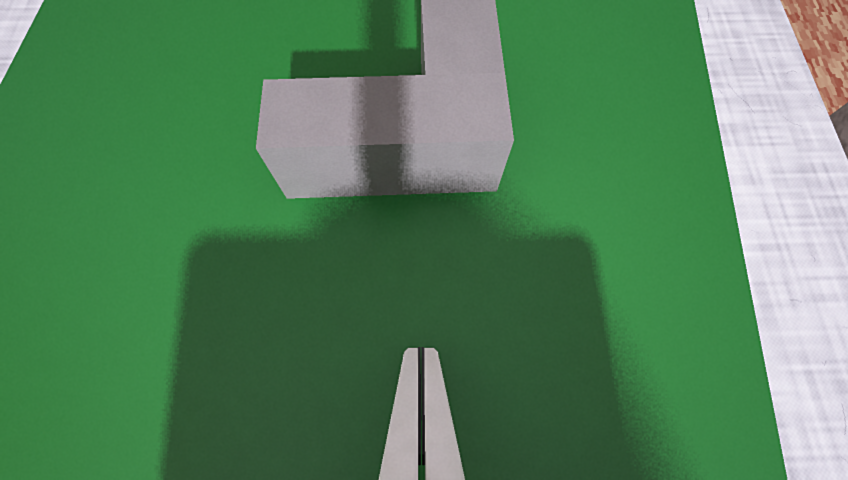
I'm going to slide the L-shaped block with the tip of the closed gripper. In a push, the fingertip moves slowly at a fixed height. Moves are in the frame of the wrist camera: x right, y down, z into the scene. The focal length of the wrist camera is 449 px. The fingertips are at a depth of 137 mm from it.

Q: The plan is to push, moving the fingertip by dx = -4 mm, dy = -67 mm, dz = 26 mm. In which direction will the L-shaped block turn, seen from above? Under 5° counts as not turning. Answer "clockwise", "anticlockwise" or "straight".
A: straight

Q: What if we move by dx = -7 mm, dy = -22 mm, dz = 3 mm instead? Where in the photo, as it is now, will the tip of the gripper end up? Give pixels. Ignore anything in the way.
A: (400, 280)

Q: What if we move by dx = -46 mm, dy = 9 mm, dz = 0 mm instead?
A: (269, 381)

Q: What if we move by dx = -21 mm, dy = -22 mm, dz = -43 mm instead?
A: (320, 296)

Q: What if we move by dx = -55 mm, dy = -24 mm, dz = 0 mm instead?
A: (240, 274)
